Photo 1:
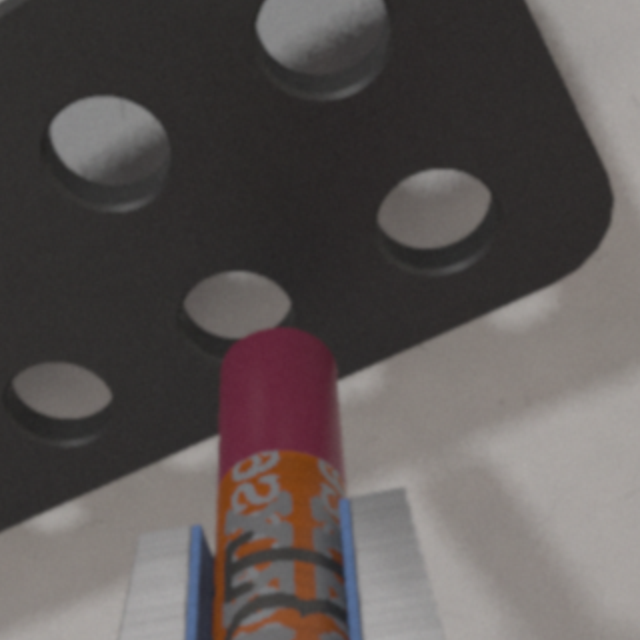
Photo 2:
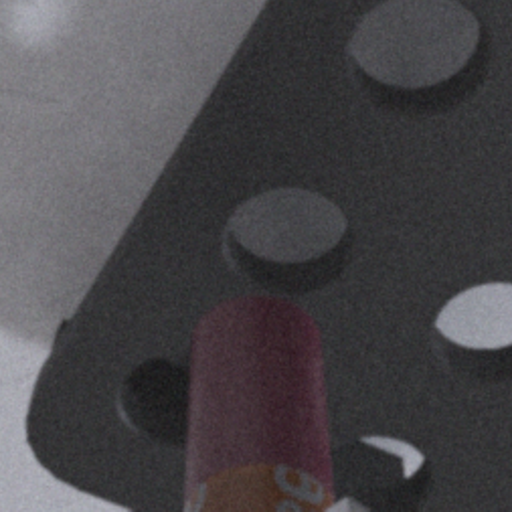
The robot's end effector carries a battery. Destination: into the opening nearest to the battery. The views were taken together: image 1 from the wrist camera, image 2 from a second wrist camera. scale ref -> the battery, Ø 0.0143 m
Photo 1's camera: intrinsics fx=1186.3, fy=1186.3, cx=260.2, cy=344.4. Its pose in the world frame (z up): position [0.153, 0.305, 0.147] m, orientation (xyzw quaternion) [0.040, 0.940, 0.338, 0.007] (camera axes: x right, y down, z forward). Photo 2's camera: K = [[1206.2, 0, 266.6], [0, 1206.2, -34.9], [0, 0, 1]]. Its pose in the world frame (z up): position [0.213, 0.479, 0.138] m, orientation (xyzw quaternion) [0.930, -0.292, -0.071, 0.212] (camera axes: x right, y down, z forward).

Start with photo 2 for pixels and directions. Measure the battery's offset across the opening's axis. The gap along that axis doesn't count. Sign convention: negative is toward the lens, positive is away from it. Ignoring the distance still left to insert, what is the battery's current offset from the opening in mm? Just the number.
4
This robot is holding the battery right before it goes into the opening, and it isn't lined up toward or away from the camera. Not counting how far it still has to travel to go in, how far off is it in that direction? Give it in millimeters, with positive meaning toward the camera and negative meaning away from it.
-4 mm
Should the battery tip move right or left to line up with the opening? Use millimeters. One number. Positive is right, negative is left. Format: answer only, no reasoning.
4
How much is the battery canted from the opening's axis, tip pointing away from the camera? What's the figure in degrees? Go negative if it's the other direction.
-2
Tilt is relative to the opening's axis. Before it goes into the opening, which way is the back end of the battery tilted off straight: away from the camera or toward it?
The back end is tilted 2° away from the camera.
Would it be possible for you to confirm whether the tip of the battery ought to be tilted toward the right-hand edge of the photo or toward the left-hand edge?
It ought to be tilted toward the right-hand edge.
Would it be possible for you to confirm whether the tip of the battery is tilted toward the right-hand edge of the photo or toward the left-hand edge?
It is tilted toward the left-hand edge.
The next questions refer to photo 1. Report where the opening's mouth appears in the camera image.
[237, 320]
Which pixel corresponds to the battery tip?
[278, 372]
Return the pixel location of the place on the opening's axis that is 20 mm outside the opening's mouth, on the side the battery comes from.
[236, 424]
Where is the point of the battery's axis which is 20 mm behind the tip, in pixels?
[281, 484]
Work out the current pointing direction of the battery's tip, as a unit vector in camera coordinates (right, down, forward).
[0.00, -0.60, 0.80]
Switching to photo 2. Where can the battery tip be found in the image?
[256, 341]
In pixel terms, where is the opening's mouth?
[288, 242]
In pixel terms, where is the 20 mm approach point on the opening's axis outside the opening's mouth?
[290, 366]
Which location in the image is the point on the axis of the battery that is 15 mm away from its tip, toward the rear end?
[258, 452]
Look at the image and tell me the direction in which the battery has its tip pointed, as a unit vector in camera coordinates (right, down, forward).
[-0.02, -0.47, 0.88]
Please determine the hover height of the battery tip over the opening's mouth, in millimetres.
12
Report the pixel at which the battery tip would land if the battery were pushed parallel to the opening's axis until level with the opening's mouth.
[257, 268]
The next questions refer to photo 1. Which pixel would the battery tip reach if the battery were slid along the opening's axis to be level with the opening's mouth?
[276, 311]
